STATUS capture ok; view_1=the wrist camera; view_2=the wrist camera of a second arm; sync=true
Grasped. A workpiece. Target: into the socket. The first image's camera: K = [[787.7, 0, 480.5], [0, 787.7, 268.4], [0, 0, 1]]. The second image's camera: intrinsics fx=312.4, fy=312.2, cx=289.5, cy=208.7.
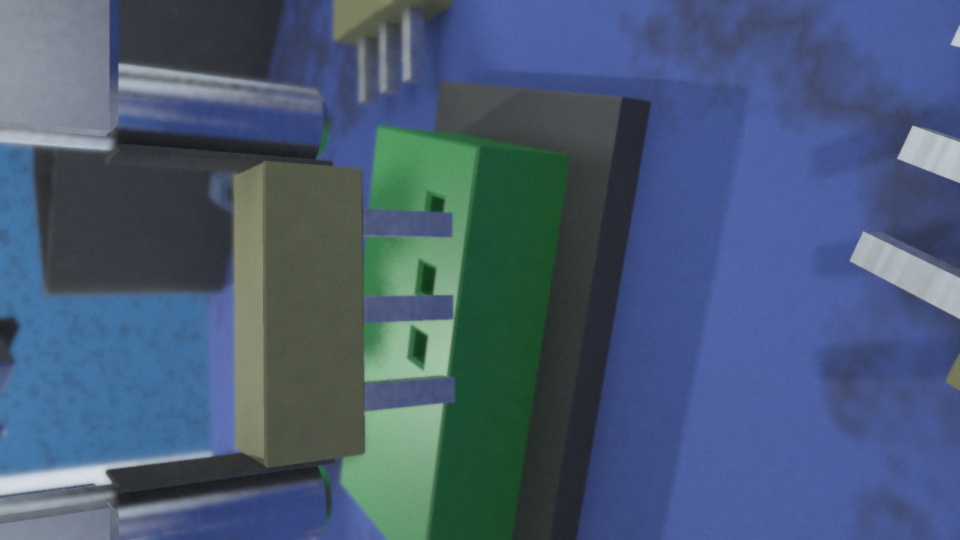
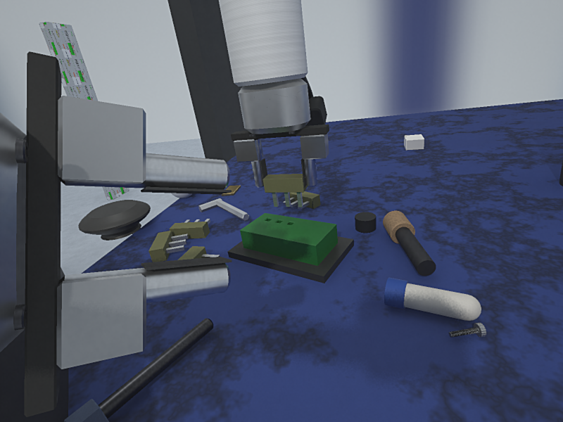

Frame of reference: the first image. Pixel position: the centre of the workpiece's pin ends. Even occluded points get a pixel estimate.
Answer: (447, 307)
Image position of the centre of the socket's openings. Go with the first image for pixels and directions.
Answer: (425, 280)
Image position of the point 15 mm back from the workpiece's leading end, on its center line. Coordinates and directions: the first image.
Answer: (352, 309)
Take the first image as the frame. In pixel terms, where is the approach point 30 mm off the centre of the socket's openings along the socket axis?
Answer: (251, 282)
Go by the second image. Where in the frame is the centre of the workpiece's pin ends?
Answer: (288, 206)
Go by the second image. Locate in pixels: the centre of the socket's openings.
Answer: (279, 221)
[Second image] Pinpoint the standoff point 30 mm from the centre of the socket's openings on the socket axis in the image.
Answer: (274, 190)
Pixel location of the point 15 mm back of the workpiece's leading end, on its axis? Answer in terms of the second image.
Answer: (286, 191)
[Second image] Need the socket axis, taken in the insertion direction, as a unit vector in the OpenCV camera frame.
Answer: [0.12, 0.91, 0.40]
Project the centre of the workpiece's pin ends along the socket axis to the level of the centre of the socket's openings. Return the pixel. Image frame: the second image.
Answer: (289, 212)
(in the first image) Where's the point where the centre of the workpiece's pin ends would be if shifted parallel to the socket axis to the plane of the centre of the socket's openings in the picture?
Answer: (484, 305)
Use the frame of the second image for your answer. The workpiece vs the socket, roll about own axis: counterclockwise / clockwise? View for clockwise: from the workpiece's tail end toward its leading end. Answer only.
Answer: Counterclockwise
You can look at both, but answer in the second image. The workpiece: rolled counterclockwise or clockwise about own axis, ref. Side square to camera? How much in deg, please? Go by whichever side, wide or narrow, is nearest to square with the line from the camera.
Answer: 20° clockwise
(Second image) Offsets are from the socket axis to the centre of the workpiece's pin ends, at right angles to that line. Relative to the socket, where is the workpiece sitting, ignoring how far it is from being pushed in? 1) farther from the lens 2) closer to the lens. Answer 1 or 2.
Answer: 1
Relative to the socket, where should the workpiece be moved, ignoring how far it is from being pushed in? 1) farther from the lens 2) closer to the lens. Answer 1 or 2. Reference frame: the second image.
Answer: 2
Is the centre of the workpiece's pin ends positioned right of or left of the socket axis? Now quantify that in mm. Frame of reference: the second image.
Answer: 10.6 mm right
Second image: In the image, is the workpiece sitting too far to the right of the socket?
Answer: Yes
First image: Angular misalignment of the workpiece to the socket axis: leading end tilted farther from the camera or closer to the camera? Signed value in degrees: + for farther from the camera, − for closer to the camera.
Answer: 0
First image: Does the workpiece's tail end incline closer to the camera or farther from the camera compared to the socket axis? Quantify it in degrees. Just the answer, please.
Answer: 0°
